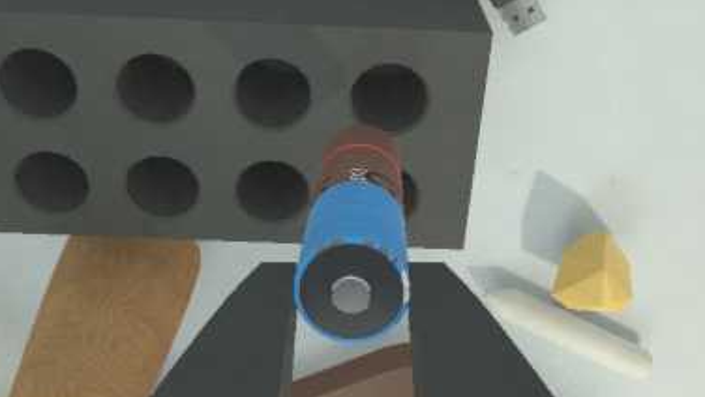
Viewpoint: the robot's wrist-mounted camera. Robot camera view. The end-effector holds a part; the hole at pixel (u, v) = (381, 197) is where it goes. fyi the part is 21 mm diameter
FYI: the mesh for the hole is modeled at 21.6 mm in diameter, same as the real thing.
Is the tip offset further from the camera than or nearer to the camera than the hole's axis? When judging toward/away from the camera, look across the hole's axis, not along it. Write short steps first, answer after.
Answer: Tip at [361, 161], hole at [381, 197]
Gap along the axis ≈ 13.6 mm
Pushed straight in, it lands at [360, 136]
Its miss has a component of 62.0 px nearer to the camera
Scale that way ≈ 2.92 px/mm
Offset = 62.0 / 2.92 = 21.2 mm
=> nearer

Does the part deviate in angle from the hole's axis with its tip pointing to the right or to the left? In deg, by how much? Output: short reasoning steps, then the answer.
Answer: Tip at [361, 161]
50 mm back along its center line: [355, 243]
If it were straight, that would be at [363, 287]
The difference has a component of 6.5 px to the left
At about 4.82 px/mm, that's 6.5 / 4.82 = 1.3 mm
Its tail end leans asin(1.3 / 50) = 1° that way, so its tip points to the right
=> right, 1°

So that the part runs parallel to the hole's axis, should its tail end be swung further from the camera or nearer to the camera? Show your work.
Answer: Tip at [361, 161]
50 mm back along its center line: [355, 243]
If it were straight, that would be at [363, 287]
The difference has a component of 40.8 px nearer to the camera
At about 3.83 px/mm, that's 40.8 / 3.83 = 10.7 mm
Its tail end leans asin(10.7 / 50) = 12° that way, so its tip points further from the camera
=> further

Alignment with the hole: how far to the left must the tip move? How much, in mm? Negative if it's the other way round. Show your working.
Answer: Tip at [361, 161], hole at [381, 197]
Gap along the axis ≈ 13.6 mm
Pushed straight in, it lands at [360, 136]
Its miss has a component of 18.1 px to the left
Scale that way ≈ 3.43 px/mm
Offset = 18.1 / 3.43 = 5.3 mm
=> -5.3

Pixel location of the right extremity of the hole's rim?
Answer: [417, 196]

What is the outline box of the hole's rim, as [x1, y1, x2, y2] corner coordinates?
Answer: [345, 166, 417, 227]

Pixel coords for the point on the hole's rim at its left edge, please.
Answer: [345, 198]

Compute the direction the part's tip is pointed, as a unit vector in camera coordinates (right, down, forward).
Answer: [0.04, -0.23, 0.97]

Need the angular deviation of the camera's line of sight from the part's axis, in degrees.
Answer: 20°
